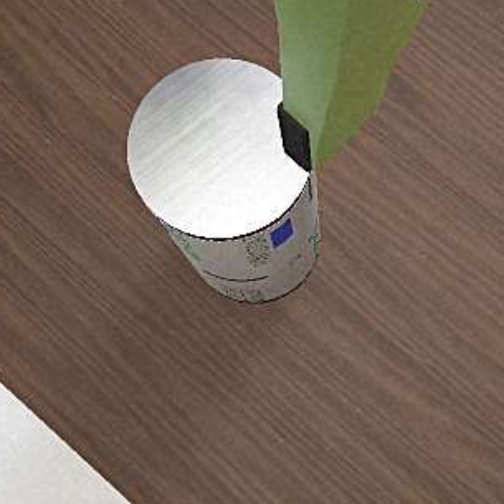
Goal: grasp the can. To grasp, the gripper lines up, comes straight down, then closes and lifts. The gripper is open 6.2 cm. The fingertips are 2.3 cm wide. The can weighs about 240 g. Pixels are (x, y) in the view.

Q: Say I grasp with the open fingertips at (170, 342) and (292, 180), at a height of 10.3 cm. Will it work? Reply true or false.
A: false
